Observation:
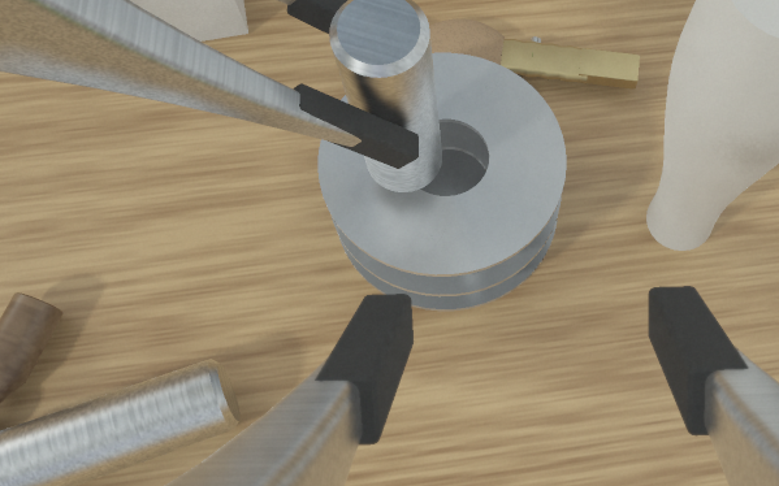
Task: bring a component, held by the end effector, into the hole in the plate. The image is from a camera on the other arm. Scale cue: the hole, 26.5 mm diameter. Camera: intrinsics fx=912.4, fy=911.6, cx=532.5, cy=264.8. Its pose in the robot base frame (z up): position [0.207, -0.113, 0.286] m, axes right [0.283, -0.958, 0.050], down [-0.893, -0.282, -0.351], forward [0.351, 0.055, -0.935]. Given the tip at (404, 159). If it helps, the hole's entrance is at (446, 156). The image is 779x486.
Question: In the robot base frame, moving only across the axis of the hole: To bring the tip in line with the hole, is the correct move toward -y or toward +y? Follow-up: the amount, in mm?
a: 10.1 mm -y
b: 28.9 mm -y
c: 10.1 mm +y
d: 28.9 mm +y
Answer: a
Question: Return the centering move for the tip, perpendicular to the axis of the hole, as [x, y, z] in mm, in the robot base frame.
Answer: [7.7, -10.1, 0.0]
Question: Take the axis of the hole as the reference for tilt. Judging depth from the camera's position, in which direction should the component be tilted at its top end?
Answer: Away from the camera's position
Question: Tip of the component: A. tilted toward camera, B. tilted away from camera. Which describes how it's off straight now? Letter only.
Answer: B
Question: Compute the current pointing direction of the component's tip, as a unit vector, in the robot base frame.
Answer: [0.05, 0.02, -1.00]
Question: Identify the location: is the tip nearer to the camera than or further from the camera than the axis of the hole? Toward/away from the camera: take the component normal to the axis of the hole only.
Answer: nearer
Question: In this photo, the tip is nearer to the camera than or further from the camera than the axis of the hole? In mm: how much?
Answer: nearer, 2.6 mm
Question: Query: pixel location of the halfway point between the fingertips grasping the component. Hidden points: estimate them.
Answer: (409, 101)
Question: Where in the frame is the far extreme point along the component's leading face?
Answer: (401, 131)
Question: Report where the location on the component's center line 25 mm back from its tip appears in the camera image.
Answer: (397, 121)
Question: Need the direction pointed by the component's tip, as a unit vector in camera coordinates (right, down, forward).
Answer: [-0.05, 0.30, 0.95]
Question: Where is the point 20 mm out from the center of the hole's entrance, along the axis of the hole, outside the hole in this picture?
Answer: (443, 124)
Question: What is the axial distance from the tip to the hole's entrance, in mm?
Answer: 6.3 mm
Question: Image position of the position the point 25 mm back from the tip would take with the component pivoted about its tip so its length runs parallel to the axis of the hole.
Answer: (397, 117)
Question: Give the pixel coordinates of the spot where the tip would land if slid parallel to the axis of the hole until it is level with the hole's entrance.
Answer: (406, 169)
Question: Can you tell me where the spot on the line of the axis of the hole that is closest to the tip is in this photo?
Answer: (445, 147)
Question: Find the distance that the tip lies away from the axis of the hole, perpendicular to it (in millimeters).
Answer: 12.7 mm
